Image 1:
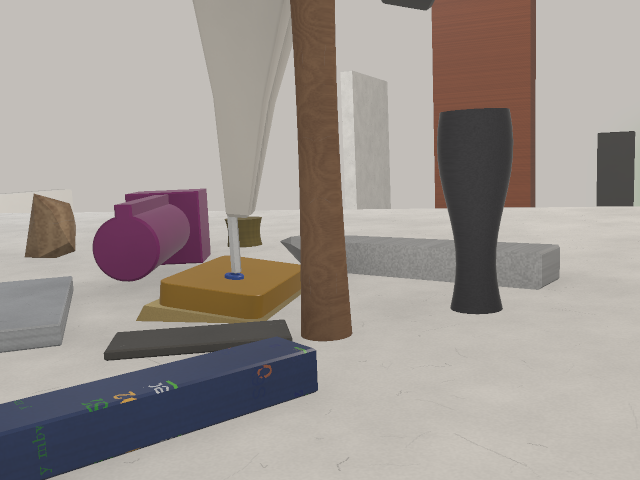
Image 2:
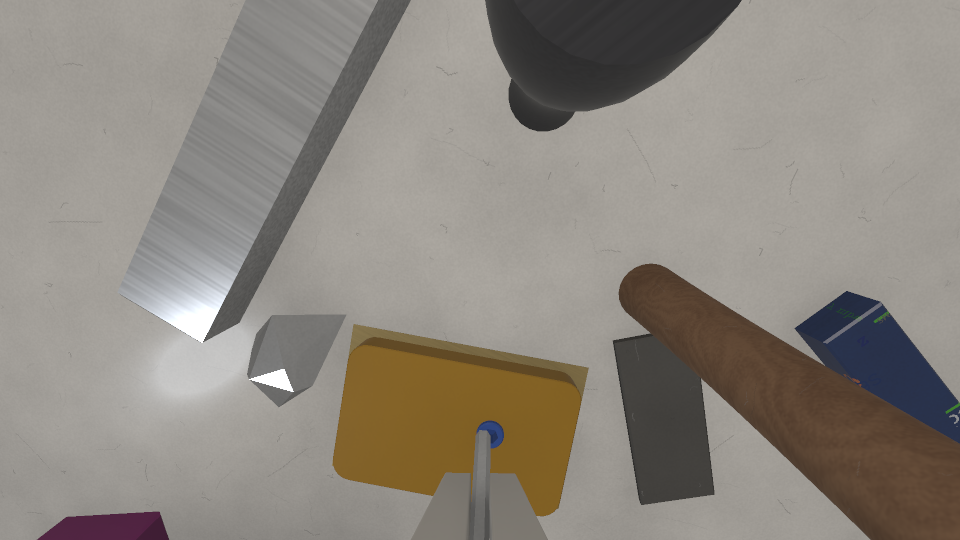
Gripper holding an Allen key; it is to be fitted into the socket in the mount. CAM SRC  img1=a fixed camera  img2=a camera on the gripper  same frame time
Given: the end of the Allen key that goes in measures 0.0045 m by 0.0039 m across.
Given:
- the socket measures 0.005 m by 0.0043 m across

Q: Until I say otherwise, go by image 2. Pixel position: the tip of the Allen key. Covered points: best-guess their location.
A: (483, 435)
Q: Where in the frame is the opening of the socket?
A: (490, 436)
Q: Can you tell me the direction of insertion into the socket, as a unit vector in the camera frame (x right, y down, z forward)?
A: [0.03, -0.09, 1.00]
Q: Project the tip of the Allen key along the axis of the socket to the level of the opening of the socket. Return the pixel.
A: (483, 434)
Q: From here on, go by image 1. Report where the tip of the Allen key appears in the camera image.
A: (236, 272)
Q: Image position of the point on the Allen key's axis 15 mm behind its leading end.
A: (234, 238)
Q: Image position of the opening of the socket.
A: (234, 274)
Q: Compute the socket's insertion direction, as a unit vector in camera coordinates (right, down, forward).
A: [-0.08, 0.98, 0.17]
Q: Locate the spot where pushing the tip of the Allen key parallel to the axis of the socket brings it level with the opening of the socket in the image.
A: (236, 273)
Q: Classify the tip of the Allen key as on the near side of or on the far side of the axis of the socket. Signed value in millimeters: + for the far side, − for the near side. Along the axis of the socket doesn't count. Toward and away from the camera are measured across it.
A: 2.0
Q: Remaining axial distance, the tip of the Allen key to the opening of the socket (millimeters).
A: 0.4 mm
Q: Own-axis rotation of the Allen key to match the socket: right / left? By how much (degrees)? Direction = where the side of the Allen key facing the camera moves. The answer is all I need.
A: Left, 10°
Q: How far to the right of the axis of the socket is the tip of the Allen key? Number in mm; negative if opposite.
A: 0.9
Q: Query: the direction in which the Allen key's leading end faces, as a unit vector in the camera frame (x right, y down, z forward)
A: [0.06, 0.99, 0.15]
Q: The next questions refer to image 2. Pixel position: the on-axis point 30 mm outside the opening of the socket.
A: (489, 503)
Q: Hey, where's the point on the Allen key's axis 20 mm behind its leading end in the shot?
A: (481, 485)
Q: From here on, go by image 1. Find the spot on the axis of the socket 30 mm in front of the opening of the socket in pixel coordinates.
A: (238, 205)
